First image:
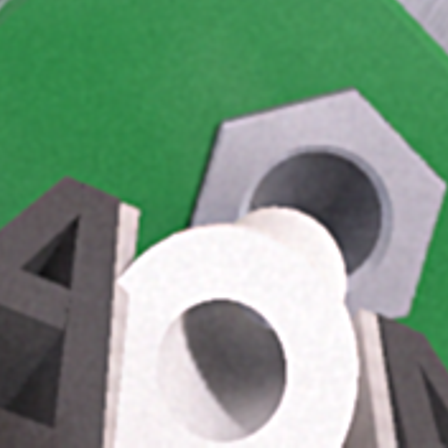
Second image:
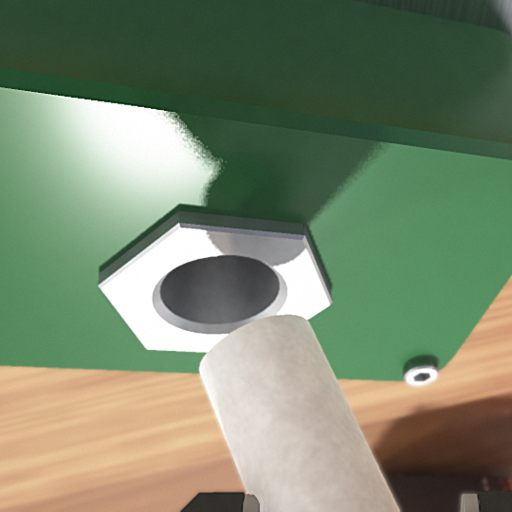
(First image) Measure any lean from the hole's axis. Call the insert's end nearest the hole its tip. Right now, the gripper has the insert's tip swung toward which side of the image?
Right
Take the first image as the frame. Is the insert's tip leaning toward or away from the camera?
It's leaning away from the camera.
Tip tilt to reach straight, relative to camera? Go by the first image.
17° toward the camera.
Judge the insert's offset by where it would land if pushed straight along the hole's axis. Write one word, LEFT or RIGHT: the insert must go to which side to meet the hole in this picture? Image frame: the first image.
RIGHT
